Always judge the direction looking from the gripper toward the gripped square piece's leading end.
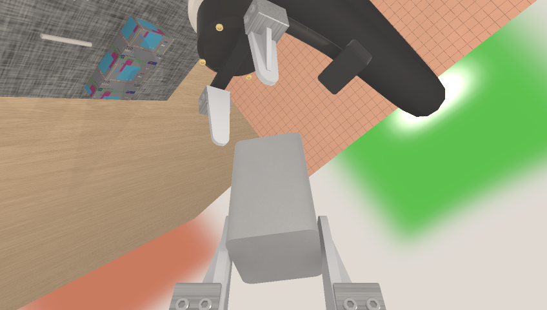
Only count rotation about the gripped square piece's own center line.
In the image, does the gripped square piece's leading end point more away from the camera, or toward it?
away

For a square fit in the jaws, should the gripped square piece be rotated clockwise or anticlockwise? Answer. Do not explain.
clockwise
